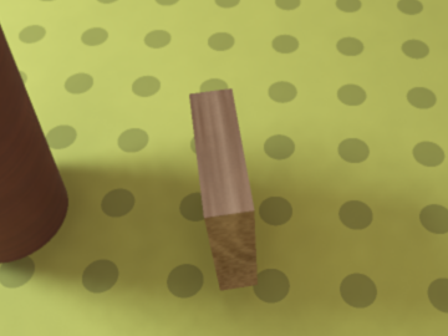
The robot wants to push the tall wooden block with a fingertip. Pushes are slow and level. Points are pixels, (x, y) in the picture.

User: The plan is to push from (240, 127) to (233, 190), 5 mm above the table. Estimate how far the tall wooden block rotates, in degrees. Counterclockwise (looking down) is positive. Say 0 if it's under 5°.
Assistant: 0
